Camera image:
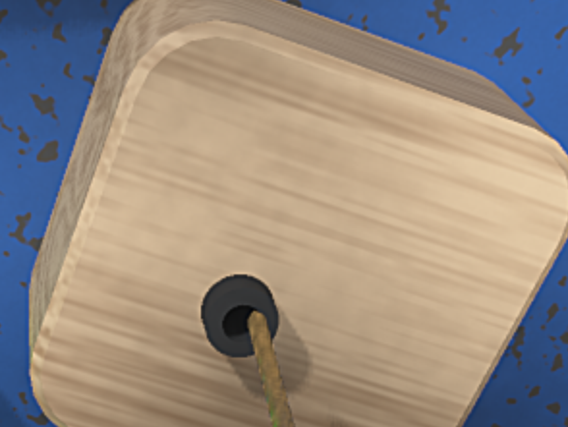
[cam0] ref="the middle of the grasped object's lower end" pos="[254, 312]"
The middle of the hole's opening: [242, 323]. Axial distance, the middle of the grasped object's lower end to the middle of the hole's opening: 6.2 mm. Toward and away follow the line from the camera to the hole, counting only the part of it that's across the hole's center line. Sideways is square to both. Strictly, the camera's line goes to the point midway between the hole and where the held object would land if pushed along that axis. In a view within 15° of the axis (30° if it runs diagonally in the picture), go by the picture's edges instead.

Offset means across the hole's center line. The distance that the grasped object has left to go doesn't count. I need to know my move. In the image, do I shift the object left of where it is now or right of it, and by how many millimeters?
Left of it, 1.9 mm
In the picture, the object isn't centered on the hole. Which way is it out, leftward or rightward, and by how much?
Rightward, 1.9 mm
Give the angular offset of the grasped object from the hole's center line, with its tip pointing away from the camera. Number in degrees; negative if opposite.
3.8
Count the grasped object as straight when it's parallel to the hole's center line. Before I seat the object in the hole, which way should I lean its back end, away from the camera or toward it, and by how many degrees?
Away from the camera, by 3.8 degrees.
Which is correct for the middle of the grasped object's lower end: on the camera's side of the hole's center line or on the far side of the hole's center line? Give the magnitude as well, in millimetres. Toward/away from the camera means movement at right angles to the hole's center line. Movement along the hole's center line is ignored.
3.7 mm to the camera's side
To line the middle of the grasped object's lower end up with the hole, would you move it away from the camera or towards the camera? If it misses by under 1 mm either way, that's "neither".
away
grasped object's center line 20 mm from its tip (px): [270, 376]
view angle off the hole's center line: 24.9°
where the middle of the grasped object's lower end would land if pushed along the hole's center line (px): [247, 292]
